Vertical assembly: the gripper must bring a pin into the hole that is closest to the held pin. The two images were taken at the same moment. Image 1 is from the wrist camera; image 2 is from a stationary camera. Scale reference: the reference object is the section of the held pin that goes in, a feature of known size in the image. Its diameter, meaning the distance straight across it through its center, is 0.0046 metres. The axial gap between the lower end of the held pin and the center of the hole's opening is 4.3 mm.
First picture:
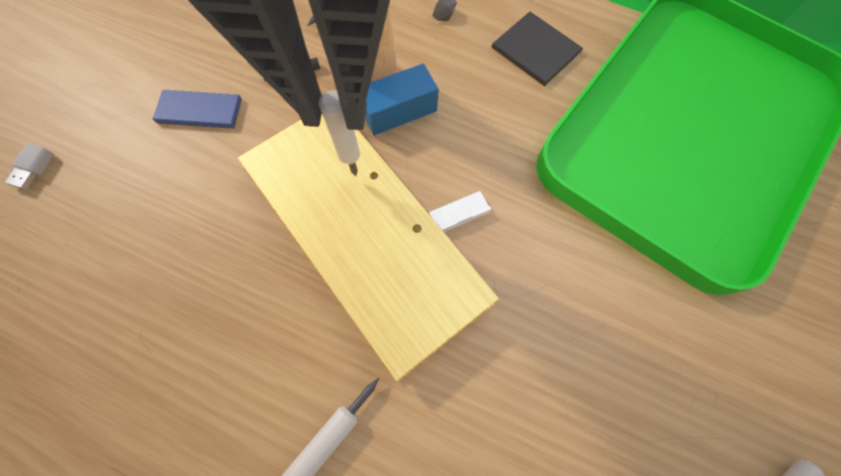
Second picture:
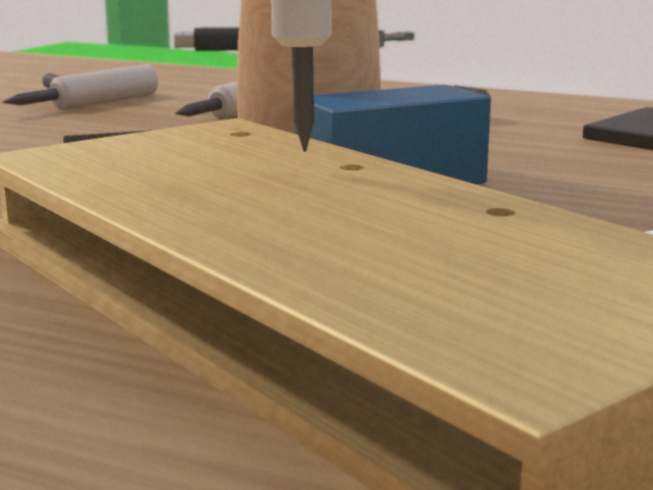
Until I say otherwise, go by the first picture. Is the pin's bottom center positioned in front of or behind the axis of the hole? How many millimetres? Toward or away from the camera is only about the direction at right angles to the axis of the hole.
0.0 mm
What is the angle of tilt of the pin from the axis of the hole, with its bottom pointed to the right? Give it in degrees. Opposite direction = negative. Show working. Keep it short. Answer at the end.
Bottom at (356, 176)
50 mm back along its center line: (340, 127)
If it were straight, that would be at (342, 129)
The difference has a component of 1.4 px to the left
At about 2.02 px/mm, that's 1.4 / 2.02 = 0.7 mm
Its rear end leans asin(0.7 / 50) = 1° that way, so its bottom points to the right
Answer: 1
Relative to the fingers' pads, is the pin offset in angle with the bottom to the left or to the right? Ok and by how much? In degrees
1° right
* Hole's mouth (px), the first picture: (373, 175)
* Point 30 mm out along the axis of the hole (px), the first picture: (368, 150)
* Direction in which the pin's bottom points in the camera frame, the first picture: [0.01, 0.35, 0.94]
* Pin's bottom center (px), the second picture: (304, 151)
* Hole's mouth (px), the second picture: (351, 167)
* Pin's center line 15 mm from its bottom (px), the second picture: (303, 83)
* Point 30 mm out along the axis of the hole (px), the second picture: (353, 31)
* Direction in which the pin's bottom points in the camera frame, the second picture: [0.02, 0.96, 0.29]
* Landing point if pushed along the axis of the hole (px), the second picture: (305, 170)
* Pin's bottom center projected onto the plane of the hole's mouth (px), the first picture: (356, 179)
